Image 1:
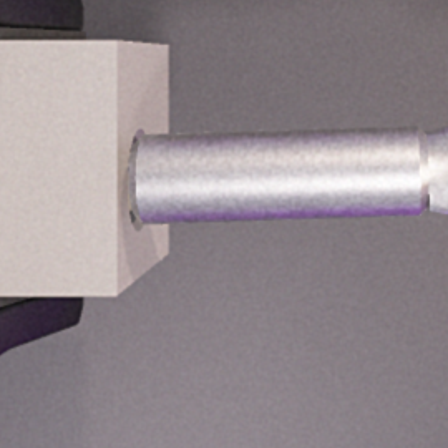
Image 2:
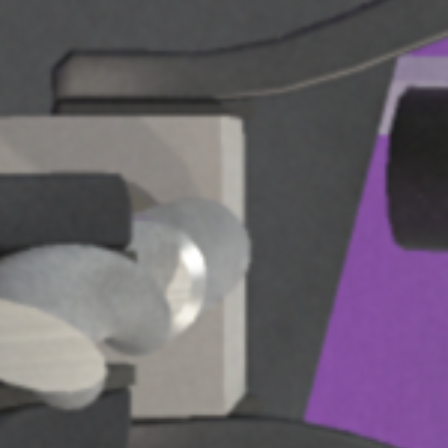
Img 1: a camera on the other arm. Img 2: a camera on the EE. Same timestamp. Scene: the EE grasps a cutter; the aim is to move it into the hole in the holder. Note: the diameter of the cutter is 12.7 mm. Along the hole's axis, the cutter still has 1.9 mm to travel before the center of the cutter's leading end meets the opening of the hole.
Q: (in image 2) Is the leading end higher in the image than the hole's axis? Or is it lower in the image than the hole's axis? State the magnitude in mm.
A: lower, 1.0 mm
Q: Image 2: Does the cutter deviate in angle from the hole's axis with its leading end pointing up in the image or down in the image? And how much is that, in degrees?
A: up, 1.7°
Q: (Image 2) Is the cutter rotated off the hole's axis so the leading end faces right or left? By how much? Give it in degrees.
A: right, 1.0°
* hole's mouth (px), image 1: (139, 179)
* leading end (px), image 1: (136, 179)
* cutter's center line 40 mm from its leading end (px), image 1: (421, 170)
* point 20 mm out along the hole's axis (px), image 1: (273, 179)
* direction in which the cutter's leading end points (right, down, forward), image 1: [-1.00, 0.03, -0.02]
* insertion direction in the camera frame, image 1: [-1.00, 0.00, 0.00]
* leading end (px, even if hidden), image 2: (195, 250)
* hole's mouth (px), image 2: (104, 242)
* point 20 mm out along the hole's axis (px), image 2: (73, 249)
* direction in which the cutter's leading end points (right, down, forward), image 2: [-0.10, -0.04, 0.99]
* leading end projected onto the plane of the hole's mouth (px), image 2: (197, 249)
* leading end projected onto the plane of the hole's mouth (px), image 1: (122, 179)
